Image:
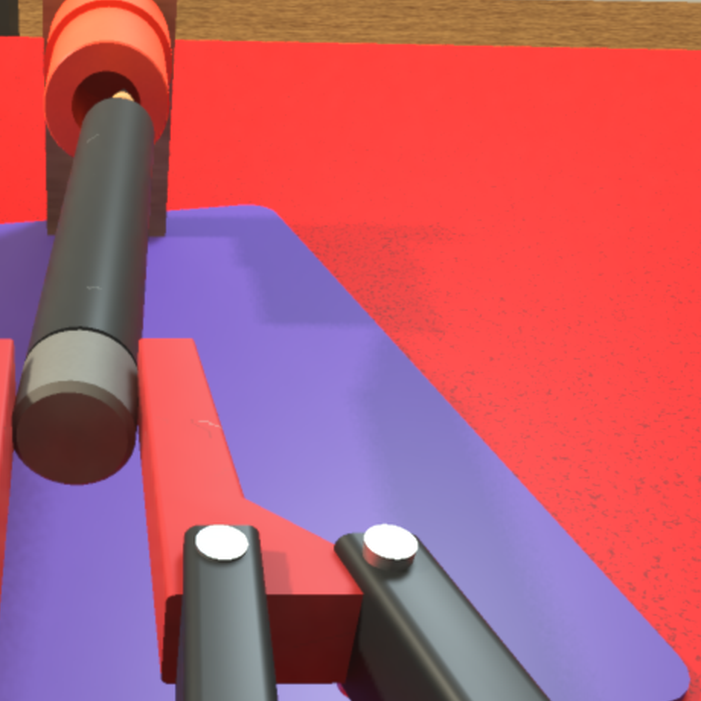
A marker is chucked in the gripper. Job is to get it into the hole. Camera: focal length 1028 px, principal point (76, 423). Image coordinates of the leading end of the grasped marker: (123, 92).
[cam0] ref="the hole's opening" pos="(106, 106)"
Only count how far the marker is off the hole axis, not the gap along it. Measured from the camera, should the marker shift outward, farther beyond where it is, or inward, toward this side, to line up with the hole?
Outward

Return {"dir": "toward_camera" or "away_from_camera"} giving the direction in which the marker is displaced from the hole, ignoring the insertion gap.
{"dir": "toward_camera"}

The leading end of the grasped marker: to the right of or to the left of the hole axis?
Right

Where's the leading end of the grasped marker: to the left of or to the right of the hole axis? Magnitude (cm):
Right, 0.41 cm

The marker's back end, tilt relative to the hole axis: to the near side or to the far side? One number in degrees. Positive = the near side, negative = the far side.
0

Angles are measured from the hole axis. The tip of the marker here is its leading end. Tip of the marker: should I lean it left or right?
Left.

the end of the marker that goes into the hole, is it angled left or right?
right

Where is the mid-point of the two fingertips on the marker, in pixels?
(76, 377)

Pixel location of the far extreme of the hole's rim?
(105, 140)

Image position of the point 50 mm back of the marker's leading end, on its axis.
(112, 169)

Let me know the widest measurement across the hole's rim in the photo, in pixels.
70 px

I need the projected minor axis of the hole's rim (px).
69 px

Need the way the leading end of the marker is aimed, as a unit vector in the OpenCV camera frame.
[0.08, -0.56, 0.82]

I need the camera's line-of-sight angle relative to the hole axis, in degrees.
17 deg

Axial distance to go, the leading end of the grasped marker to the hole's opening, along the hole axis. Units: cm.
0.13 cm

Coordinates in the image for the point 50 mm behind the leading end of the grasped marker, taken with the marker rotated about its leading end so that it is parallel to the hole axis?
(123, 168)

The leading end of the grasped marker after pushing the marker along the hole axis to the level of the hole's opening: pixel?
(123, 91)
